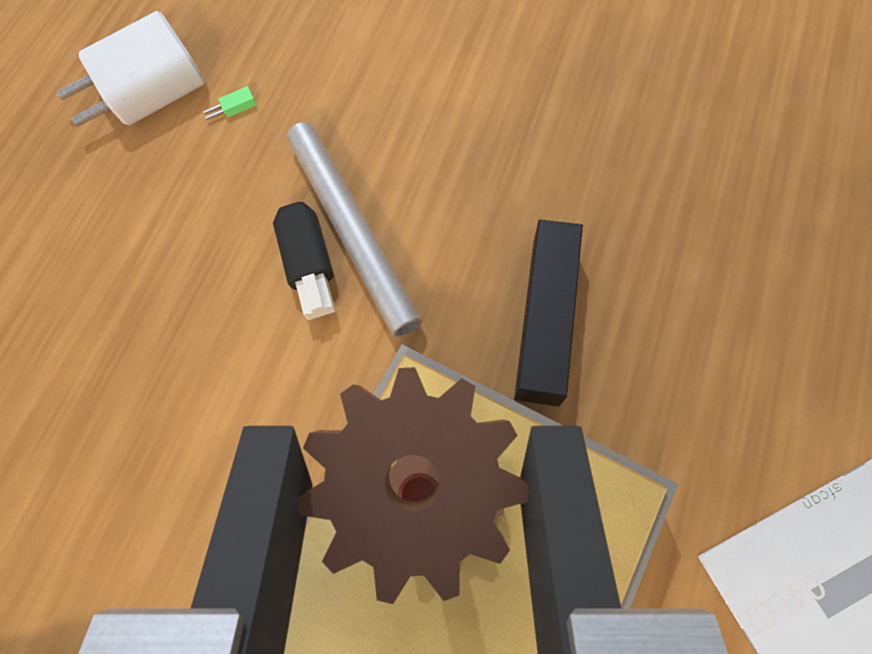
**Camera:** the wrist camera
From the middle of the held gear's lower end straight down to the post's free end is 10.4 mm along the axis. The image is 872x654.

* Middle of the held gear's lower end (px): [414, 475]
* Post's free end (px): [418, 495]
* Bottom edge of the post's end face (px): [418, 513]
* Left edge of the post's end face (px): [401, 495]
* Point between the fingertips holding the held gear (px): [414, 454]
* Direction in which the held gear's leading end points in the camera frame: [0.00, 0.13, 0.99]
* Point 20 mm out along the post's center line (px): [408, 492]
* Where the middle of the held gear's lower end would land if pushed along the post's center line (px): [419, 478]

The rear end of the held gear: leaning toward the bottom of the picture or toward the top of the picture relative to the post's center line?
Down

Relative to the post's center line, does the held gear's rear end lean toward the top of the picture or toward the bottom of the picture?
Down

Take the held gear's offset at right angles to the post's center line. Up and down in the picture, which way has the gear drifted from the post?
Up
